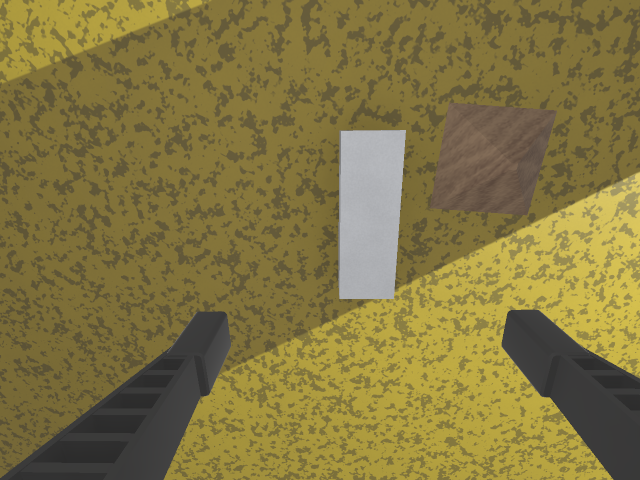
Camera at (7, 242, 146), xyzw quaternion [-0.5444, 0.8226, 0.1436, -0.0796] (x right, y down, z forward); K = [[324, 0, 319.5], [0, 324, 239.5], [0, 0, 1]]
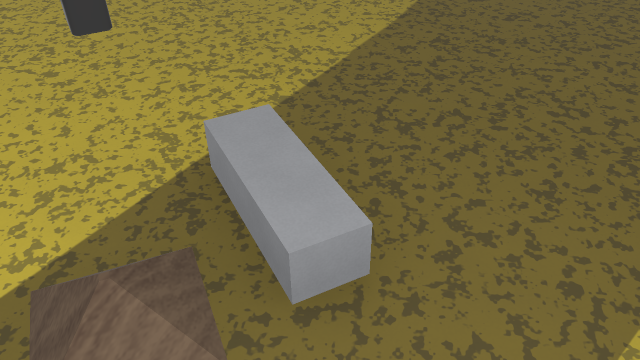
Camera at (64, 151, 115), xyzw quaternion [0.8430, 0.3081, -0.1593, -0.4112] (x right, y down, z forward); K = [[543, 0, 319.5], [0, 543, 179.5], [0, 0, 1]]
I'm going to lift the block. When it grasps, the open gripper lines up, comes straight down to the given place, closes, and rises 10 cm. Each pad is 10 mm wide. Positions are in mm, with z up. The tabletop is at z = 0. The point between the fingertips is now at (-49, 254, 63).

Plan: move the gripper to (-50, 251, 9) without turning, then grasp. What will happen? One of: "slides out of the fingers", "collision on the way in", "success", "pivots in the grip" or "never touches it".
success

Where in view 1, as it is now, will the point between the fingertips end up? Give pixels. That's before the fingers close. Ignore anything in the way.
(360, 259)

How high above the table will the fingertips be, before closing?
9 mm
